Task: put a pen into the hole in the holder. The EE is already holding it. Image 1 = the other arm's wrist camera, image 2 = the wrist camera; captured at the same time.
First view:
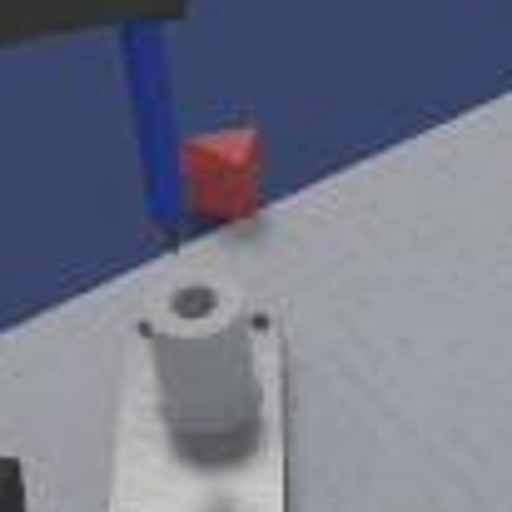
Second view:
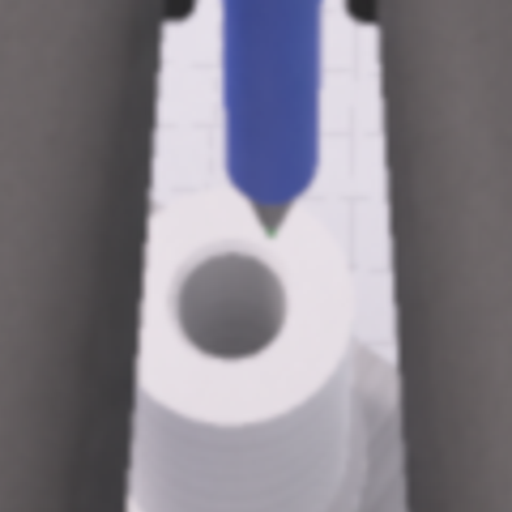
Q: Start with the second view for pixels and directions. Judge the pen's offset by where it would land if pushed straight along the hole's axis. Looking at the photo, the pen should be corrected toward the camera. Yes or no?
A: No

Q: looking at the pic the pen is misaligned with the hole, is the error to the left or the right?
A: to the right

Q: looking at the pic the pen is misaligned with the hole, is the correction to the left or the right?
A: to the left

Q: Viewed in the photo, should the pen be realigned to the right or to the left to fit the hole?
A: Left
